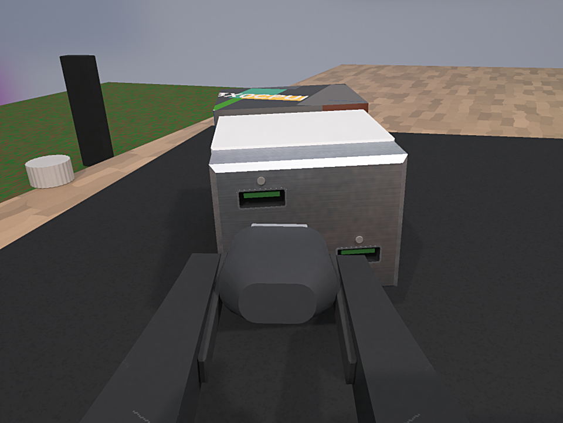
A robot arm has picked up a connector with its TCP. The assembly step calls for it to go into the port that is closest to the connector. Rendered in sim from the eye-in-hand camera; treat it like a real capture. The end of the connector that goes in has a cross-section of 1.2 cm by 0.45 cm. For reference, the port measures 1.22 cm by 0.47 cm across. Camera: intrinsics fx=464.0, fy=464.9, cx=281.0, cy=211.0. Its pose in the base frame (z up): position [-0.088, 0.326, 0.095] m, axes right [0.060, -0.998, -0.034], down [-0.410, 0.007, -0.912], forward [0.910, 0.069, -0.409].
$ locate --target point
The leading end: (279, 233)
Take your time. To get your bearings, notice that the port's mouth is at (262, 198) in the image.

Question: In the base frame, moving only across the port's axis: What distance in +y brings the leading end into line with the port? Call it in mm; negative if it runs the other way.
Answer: +3.2

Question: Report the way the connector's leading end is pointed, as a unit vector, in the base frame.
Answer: [0.98, 0.06, -0.19]

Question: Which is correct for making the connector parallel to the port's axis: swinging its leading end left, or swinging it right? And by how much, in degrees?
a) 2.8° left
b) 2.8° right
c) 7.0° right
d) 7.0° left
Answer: a

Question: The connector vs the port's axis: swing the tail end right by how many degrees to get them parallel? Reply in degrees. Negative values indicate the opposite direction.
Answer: +2.8

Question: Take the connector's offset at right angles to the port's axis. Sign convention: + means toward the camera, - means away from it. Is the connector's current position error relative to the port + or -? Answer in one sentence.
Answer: The error is +.

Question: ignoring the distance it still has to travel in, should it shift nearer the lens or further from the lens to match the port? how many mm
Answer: further from the lens, 1.4 mm

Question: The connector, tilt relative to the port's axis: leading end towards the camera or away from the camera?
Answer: Away

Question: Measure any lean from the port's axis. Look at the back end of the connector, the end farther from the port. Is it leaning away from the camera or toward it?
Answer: Toward it

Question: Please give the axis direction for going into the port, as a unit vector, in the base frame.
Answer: [0.99, 0.12, 0.00]

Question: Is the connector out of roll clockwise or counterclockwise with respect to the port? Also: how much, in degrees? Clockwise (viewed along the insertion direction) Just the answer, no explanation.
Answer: Clockwise, 3.1°

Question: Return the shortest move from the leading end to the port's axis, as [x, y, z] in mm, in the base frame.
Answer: [-0.4, 3.2, -1.6]
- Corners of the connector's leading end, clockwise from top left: (251, 223), (307, 224), (306, 244), (251, 243)
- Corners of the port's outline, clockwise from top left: (238, 191), (284, 189), (285, 205), (239, 208)
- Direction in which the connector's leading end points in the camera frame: [0.00, -0.22, 0.97]
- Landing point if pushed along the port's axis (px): (273, 192)
